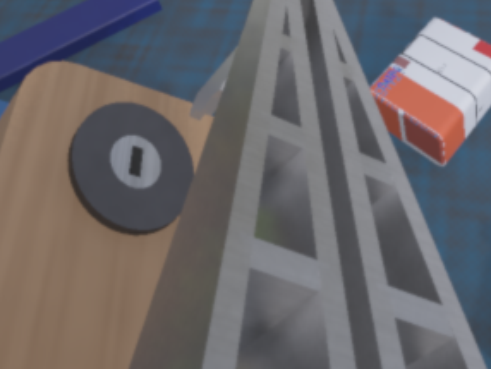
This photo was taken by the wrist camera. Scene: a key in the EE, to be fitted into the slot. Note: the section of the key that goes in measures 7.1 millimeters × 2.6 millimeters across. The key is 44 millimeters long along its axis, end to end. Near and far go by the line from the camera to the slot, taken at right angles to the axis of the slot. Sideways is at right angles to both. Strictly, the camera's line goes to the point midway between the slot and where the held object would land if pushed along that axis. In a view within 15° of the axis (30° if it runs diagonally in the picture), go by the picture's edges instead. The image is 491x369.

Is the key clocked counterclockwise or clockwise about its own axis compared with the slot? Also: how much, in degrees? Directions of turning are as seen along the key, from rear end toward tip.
4 degrees clockwise
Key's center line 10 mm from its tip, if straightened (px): (216, 89)
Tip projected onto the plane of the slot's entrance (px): (154, 160)
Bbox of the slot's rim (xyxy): [128, 145, 143, 177]
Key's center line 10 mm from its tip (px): (216, 89)
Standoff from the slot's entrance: 20 mm
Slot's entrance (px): (136, 161)
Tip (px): (195, 114)
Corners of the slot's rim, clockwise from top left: (132, 145), (143, 148), (140, 177), (128, 174)
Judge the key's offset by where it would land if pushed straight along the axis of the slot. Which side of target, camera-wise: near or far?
Far.
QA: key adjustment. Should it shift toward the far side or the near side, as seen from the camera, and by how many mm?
Near side, 4 mm
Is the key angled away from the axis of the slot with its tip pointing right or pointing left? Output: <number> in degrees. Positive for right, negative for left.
0
